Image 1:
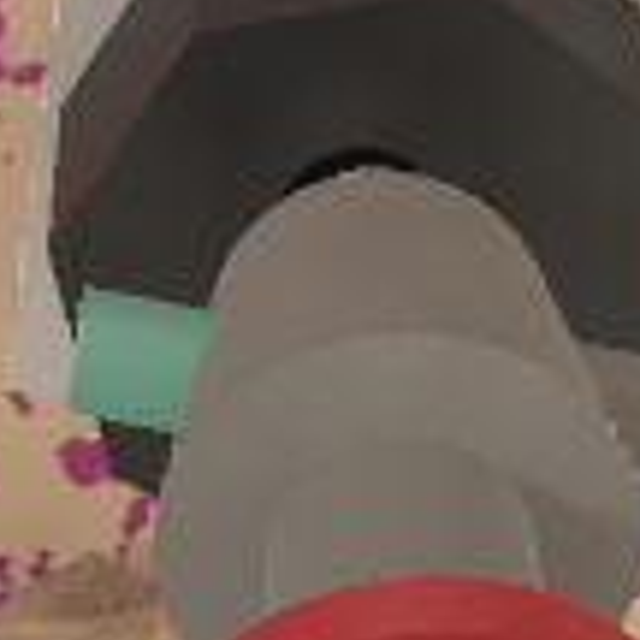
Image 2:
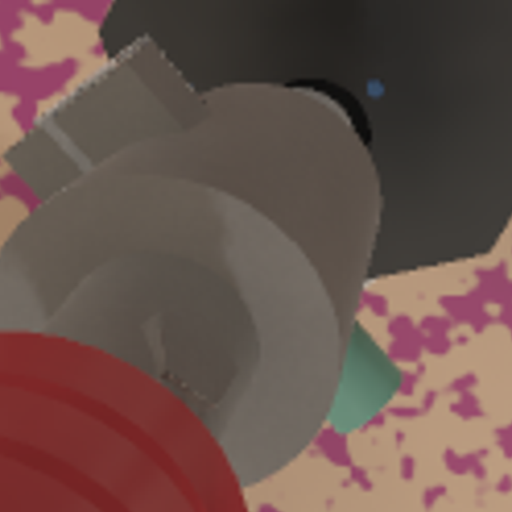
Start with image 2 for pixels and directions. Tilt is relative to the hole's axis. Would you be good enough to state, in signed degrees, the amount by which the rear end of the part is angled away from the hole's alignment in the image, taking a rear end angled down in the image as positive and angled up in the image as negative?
+2°
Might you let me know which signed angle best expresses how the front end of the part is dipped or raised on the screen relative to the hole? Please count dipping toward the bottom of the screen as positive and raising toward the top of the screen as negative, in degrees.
-2°
